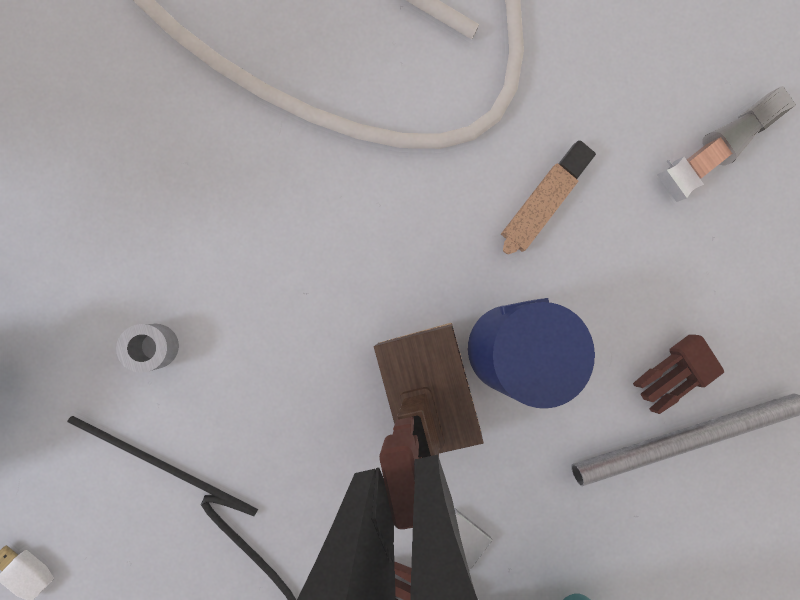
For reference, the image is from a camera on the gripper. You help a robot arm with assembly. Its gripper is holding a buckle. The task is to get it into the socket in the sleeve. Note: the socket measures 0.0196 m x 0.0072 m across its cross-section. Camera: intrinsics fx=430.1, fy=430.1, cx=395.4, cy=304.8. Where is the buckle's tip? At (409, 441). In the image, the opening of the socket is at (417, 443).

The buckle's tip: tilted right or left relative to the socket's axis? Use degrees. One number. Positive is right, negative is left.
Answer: -2

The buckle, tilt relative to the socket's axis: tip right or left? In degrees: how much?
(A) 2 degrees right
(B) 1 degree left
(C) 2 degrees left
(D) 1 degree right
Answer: C

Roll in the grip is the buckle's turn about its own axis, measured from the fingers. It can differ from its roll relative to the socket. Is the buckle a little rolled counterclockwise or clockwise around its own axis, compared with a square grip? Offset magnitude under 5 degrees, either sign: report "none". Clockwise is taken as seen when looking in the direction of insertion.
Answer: none

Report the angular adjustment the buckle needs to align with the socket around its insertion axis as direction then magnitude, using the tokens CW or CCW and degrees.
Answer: CCW 3

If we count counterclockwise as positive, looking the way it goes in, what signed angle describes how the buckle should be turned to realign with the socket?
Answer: 3°

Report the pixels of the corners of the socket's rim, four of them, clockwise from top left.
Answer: (400, 419), (419, 414), (433, 466), (414, 471)

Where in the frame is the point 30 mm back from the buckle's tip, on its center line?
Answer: (404, 474)

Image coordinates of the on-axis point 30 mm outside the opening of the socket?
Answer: (410, 478)

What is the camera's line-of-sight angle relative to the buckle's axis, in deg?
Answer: 19 degrees

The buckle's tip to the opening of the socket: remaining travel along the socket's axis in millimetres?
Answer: 0 mm

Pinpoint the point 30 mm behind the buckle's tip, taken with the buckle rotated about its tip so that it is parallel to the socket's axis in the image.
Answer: (400, 475)

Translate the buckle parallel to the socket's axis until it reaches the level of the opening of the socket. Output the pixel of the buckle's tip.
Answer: (409, 440)
